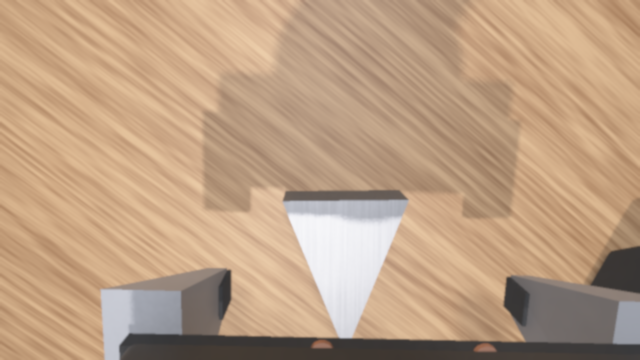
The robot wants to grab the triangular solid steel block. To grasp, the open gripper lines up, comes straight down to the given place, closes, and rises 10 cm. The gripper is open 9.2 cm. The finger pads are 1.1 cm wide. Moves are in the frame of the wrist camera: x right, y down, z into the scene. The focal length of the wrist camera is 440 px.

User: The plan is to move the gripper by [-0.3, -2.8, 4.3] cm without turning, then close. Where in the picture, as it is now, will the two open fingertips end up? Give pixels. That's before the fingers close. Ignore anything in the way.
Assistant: [243, 196] and [455, 202]

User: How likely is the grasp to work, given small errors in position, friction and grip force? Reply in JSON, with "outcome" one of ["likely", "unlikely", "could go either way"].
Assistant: {"outcome": "likely"}
